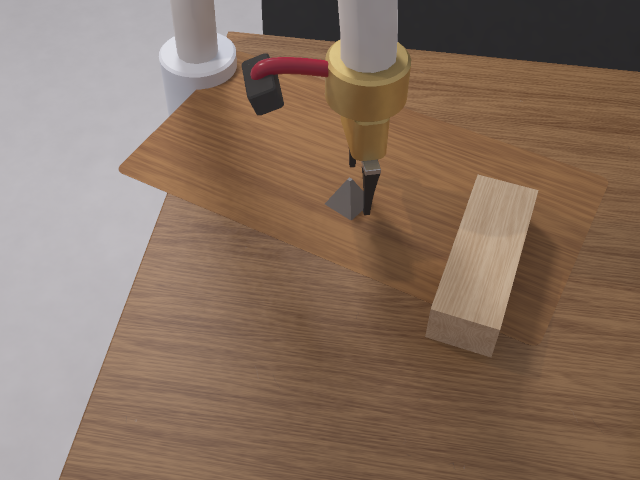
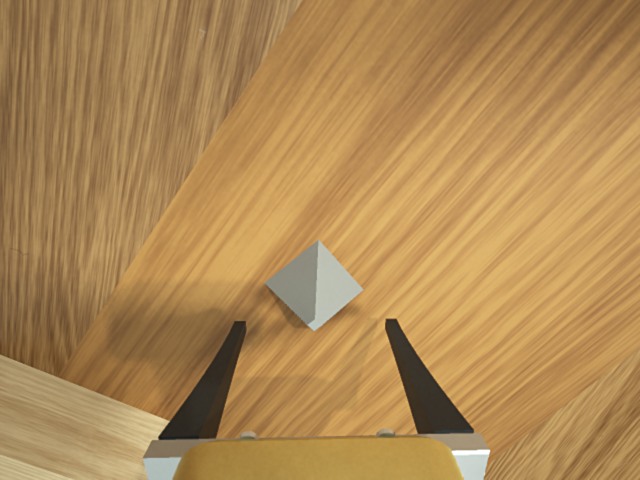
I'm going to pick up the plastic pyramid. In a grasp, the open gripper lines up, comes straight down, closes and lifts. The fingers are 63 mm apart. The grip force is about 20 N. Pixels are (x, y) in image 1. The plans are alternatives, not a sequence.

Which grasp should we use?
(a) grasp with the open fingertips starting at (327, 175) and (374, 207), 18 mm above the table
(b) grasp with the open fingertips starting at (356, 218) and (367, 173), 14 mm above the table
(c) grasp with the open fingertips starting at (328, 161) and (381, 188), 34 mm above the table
(a)

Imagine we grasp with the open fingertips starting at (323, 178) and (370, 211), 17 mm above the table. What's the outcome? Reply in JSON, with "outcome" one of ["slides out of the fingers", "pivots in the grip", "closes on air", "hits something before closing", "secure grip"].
{"outcome": "secure grip"}

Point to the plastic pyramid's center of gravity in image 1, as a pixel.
(348, 196)
